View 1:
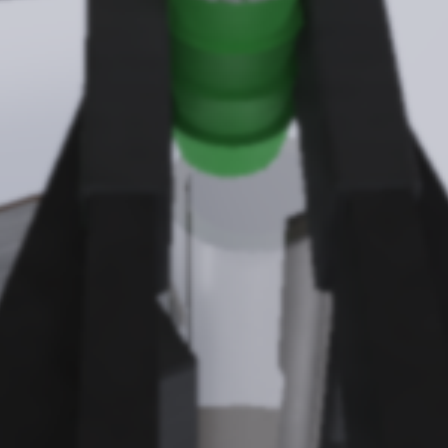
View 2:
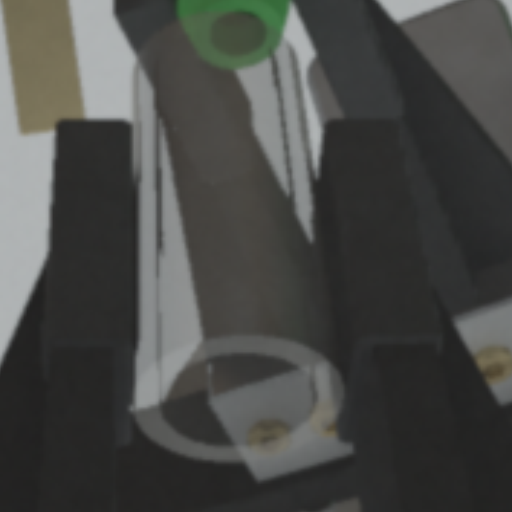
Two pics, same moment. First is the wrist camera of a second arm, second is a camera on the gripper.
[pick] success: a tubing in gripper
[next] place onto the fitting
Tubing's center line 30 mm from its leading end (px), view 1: [246, 395]

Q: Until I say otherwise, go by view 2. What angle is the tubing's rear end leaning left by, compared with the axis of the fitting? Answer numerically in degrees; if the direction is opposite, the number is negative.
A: 1

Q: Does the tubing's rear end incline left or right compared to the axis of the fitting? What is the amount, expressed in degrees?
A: Left, 1 degree
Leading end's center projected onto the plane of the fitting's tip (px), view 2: [211, 33]

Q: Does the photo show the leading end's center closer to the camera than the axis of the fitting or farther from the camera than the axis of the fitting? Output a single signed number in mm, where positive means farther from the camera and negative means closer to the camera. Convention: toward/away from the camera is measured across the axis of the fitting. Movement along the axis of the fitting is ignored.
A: 0

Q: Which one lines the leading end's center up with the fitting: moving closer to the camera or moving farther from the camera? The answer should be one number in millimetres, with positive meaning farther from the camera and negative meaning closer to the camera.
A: 0
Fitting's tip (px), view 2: [238, 33]
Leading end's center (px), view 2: [216, 76]

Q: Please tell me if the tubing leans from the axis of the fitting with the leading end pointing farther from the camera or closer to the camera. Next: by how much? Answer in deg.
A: 0 degrees
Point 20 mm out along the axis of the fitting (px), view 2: [256, 178]

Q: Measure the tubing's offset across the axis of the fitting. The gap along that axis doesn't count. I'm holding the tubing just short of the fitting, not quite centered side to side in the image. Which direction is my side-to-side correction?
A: Rightward.

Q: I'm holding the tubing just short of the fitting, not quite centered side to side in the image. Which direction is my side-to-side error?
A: Leftward.
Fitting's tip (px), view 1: [228, 142]
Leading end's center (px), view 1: [252, 186]
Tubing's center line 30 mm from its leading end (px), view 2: [233, 326]
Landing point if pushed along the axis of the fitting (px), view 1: [255, 133]
